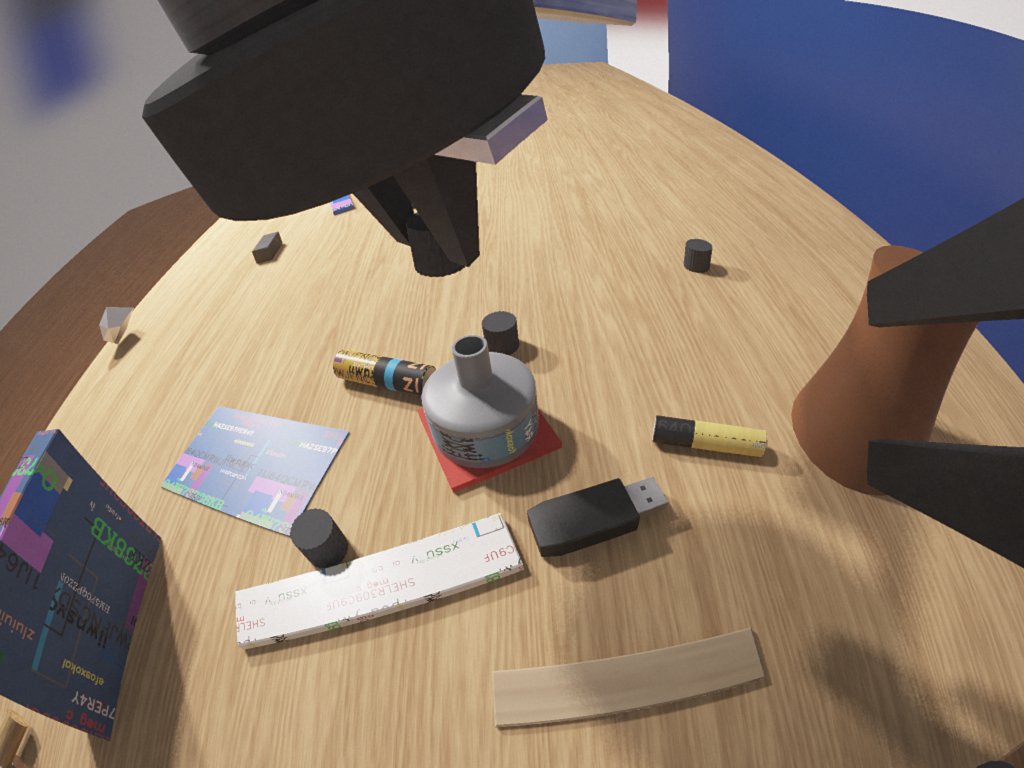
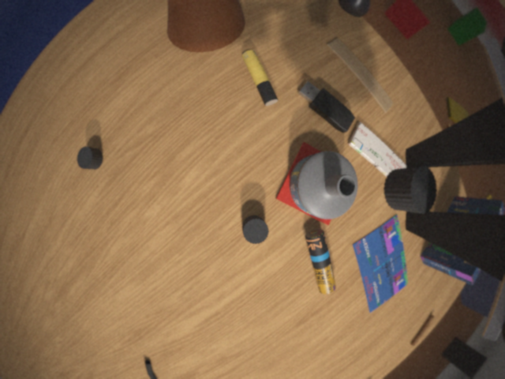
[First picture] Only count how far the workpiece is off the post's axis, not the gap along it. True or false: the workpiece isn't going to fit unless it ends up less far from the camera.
False
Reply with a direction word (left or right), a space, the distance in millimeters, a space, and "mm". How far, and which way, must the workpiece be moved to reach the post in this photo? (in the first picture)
right 3.4 mm
